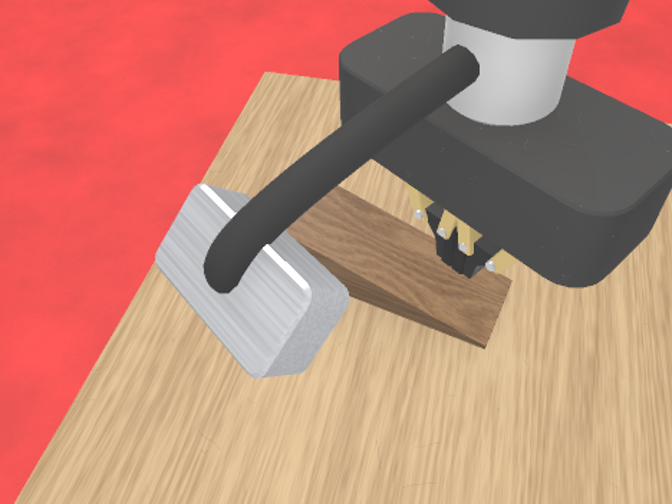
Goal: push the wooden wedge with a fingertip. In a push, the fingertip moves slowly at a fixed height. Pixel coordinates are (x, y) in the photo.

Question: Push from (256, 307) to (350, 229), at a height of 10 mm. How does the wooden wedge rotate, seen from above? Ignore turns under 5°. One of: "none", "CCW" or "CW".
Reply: CW
